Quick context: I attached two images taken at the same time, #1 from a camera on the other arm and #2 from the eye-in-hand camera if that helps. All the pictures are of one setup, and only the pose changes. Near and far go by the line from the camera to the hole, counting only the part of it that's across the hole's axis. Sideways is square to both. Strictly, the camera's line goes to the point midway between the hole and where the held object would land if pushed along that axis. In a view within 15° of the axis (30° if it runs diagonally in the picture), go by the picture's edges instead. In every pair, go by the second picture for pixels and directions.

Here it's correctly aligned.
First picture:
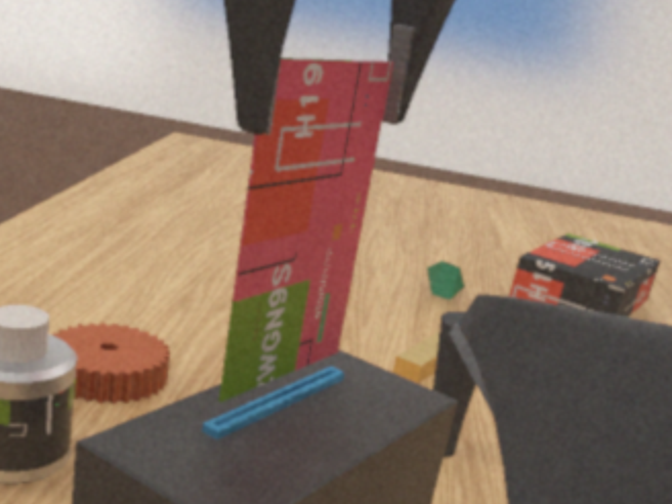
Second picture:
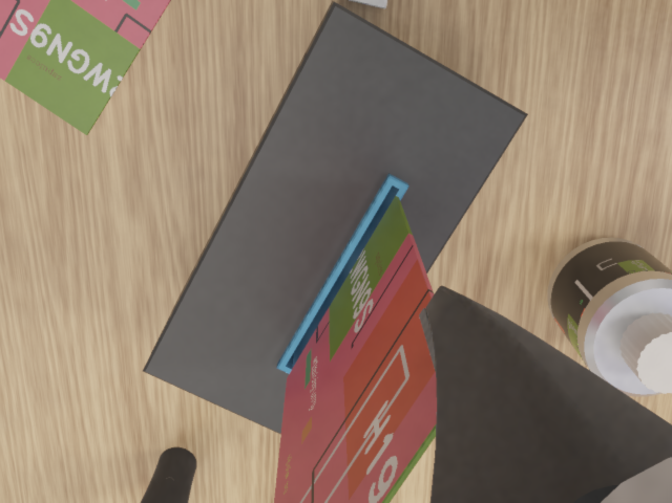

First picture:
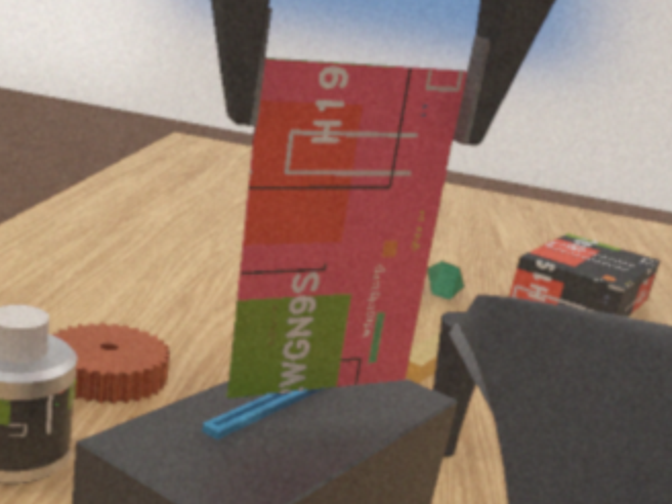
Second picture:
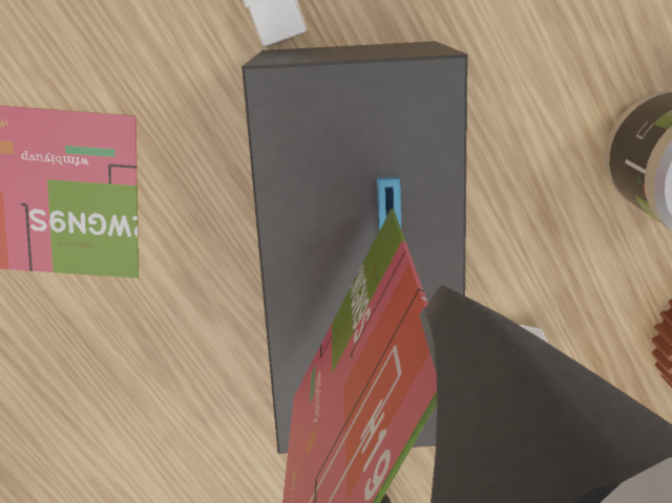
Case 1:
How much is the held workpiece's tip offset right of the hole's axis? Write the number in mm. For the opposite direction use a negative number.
-12.7
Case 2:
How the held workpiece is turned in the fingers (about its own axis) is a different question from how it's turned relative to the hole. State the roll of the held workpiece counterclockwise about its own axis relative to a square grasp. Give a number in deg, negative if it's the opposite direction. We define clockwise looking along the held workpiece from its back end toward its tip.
+3
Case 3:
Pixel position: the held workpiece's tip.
(342, 306)

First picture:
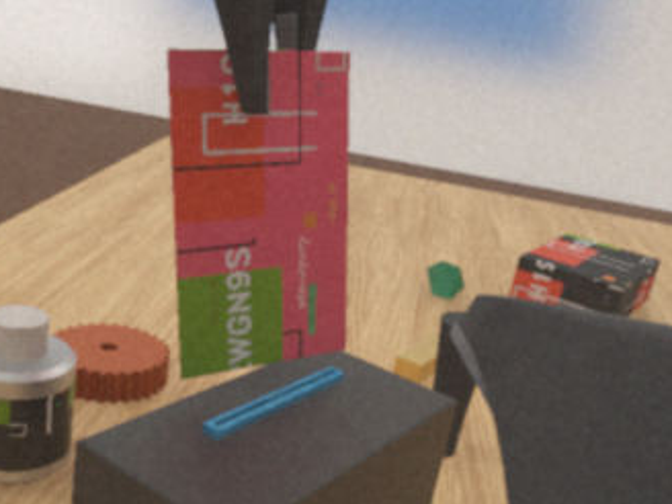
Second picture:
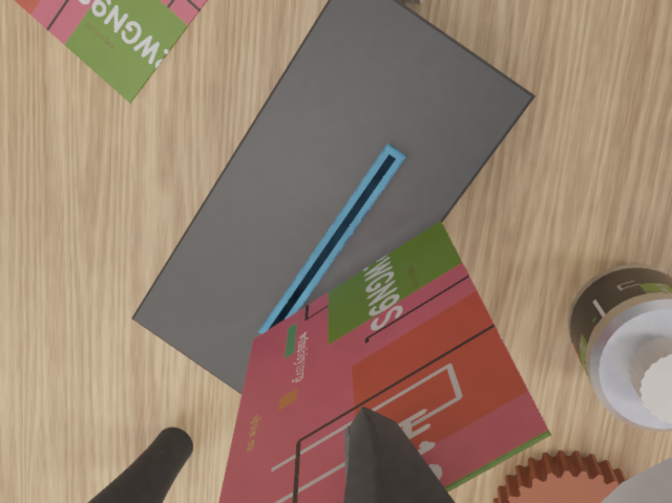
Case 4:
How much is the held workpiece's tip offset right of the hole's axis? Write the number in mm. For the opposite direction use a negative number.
+7.8
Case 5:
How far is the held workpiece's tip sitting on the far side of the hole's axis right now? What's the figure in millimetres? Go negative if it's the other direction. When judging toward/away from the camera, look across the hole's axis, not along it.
+3.4
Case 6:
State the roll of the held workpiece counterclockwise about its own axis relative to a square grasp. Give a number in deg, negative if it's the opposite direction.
-27
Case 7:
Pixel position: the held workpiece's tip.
(345, 282)

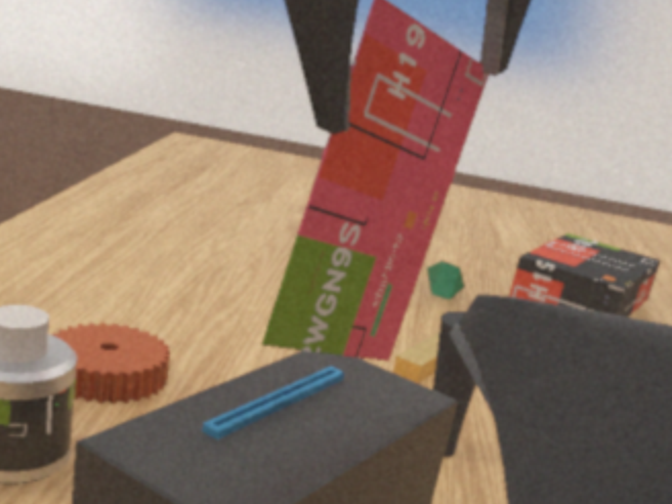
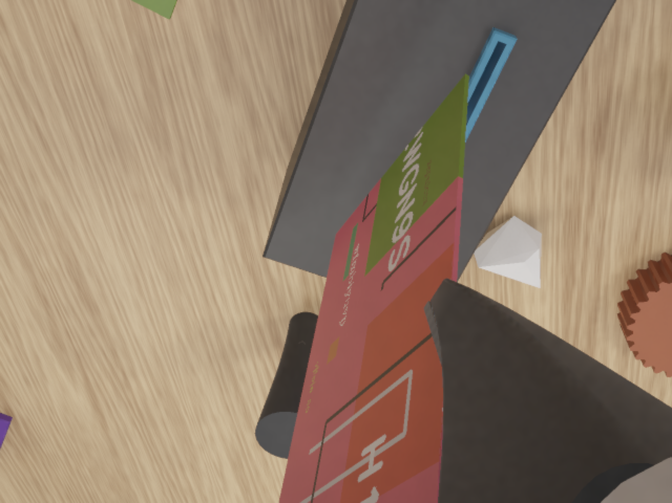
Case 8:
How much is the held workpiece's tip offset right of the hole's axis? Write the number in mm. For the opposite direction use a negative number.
-12.4
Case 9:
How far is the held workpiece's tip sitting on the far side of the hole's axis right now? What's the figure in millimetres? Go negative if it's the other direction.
-6.9
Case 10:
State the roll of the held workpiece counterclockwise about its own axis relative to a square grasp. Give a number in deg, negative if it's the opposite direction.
+2
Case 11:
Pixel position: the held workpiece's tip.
(394, 164)

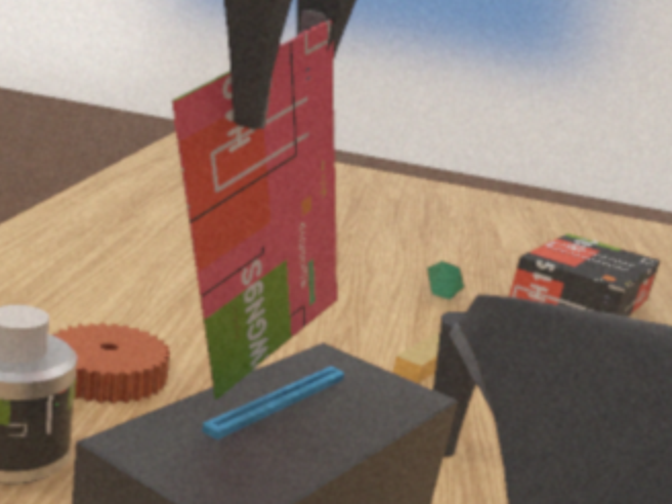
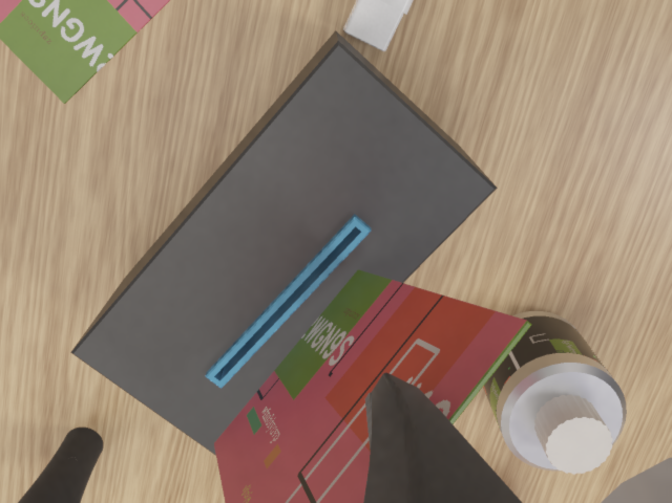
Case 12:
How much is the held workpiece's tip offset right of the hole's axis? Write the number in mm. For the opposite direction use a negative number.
+2.2
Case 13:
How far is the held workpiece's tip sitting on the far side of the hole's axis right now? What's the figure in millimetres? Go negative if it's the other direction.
+7.8
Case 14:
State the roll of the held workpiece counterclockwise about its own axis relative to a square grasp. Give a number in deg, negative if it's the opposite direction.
-15
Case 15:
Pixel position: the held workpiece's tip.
(288, 356)
